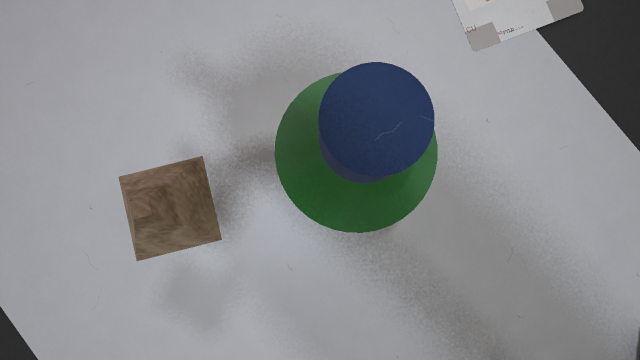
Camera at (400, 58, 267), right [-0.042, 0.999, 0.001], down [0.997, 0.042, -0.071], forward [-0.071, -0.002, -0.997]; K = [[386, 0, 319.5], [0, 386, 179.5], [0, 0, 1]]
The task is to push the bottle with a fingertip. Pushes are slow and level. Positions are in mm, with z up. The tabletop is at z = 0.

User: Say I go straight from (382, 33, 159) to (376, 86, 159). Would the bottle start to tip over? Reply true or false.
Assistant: true
